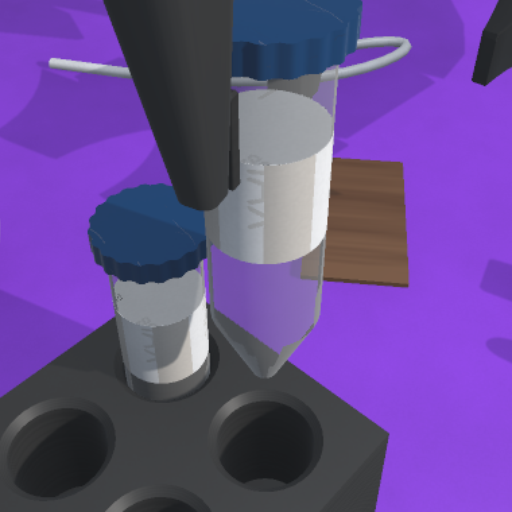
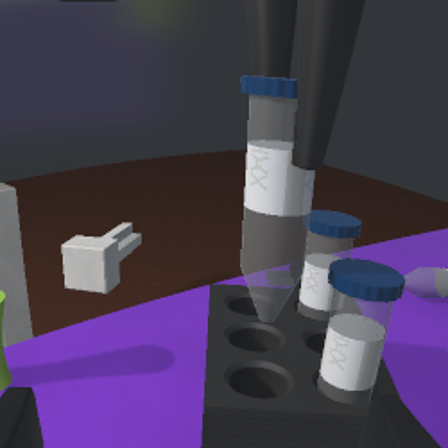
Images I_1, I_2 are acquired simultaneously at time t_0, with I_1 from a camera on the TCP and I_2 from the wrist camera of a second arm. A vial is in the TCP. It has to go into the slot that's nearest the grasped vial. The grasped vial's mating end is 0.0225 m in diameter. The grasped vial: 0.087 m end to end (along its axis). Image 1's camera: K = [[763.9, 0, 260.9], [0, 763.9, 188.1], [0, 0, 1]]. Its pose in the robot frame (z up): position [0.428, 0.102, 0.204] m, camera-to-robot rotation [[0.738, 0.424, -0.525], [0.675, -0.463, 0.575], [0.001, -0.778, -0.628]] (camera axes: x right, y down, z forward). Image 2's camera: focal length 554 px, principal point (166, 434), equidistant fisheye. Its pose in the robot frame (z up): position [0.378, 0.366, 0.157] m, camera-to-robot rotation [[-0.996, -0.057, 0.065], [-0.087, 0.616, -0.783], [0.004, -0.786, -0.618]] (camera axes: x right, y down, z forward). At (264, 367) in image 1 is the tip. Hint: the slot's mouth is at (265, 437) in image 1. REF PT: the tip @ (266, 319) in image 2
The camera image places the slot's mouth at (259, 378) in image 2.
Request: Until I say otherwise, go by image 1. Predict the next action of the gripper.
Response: It's lined up and straight, so slide it straight in.
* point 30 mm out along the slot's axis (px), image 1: (266, 358)
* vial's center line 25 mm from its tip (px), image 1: (265, 288)
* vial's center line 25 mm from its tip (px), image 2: (273, 255)
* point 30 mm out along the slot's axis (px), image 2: (266, 309)
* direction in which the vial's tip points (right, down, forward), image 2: [0.00, 0.79, 0.62]
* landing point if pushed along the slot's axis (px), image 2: (260, 378)
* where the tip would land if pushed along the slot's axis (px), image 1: (264, 436)
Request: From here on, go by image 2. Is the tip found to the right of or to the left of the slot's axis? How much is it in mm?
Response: right, 1 mm
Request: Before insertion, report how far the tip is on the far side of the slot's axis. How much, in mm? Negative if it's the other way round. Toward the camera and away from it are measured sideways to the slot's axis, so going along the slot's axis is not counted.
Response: 0
